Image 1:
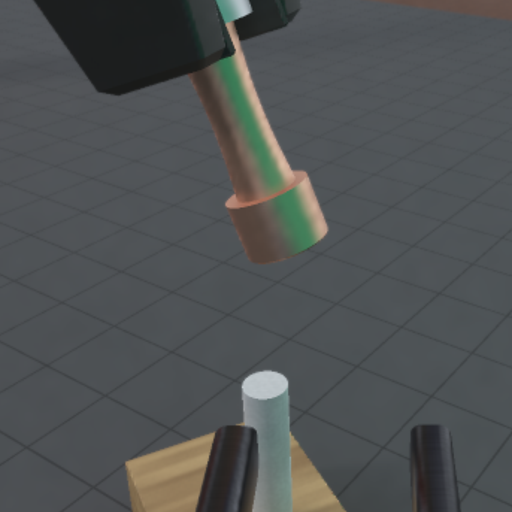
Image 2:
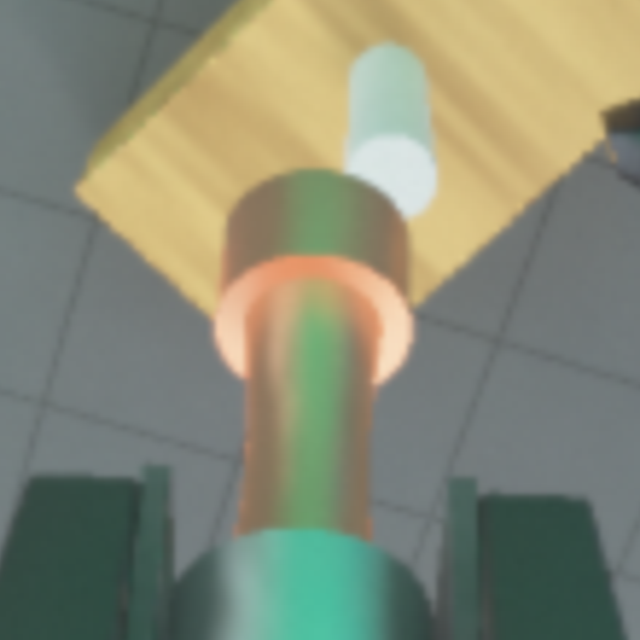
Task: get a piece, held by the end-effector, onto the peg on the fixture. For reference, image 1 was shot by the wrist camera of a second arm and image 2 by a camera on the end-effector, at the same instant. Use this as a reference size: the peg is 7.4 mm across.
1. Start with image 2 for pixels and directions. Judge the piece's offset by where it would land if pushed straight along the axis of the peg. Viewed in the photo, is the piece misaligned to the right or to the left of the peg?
Left
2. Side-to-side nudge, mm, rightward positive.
5.6 mm
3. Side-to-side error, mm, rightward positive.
-5.6 mm
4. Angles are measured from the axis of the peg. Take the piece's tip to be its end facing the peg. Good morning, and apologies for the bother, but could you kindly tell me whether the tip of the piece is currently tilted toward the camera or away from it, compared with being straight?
Toward
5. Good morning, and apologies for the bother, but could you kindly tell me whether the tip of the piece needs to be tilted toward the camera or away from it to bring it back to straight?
Away
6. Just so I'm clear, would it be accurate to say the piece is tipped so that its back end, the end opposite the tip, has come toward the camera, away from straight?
No
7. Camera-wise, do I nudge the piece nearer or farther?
farther
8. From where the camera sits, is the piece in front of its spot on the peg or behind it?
in front
